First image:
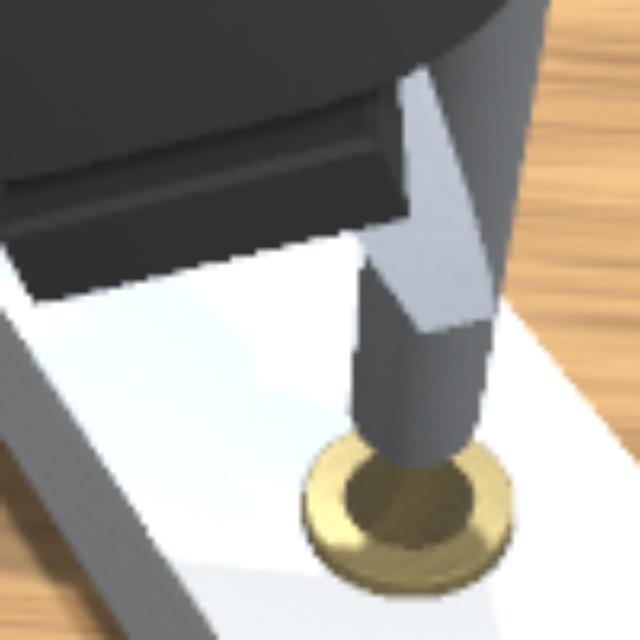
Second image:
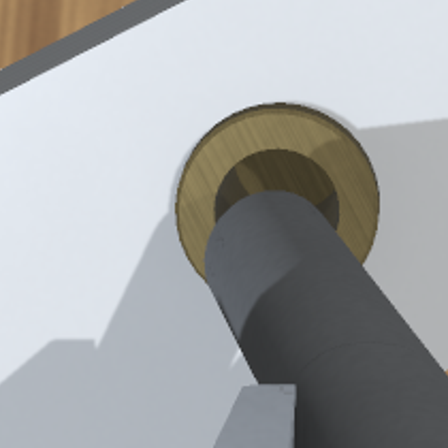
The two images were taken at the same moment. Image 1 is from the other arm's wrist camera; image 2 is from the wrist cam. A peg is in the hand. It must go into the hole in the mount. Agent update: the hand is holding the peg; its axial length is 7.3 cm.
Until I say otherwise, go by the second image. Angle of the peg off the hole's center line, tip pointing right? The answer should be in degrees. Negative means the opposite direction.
-16
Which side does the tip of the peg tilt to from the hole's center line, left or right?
left
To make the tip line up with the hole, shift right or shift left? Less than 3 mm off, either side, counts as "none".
none
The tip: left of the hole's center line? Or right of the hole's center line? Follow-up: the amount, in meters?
0.0001 m left
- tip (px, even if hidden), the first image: [414, 413]
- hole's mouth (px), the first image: [409, 497]
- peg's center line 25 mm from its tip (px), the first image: [431, 275]
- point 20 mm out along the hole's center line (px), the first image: [418, 340]
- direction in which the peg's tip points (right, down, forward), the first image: [-0.01, 0.47, 0.88]
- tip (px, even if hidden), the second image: [266, 251]
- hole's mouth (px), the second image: [276, 211]
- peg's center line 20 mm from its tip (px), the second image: [321, 338]
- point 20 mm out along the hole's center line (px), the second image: [258, 289]
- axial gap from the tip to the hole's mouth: 0.0109 m
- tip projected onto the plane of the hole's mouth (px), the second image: [275, 211]
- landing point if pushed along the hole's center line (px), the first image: [409, 496]
